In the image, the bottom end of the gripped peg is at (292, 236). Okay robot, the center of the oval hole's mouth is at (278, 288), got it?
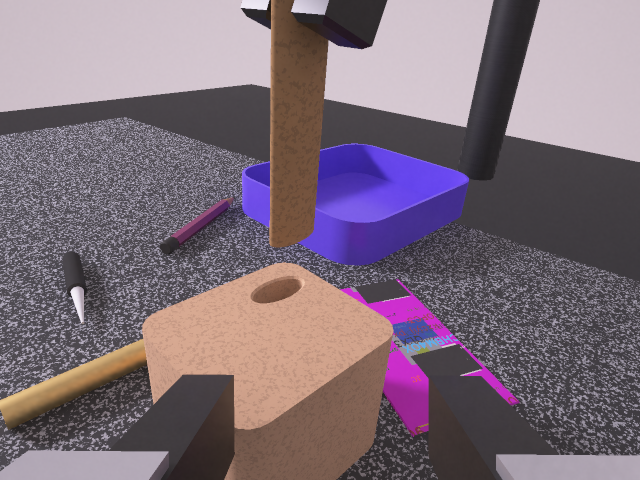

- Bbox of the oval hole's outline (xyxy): [253, 277, 302, 301]
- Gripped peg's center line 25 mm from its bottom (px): (294, 183)
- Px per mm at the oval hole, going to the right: 2.3
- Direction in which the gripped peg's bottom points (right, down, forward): [-0.07, 0.80, 0.59]
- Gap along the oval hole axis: 24 mm
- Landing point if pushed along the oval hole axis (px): (290, 284)
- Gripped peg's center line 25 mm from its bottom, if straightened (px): (294, 179)
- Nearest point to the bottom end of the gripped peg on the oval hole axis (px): (279, 239)

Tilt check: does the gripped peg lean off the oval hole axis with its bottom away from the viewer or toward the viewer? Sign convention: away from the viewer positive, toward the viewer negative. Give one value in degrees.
8.9

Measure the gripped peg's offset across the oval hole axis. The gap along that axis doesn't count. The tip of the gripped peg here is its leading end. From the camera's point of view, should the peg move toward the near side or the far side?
Toward the near side.

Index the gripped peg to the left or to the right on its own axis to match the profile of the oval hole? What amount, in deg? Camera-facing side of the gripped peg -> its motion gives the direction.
1.5° right
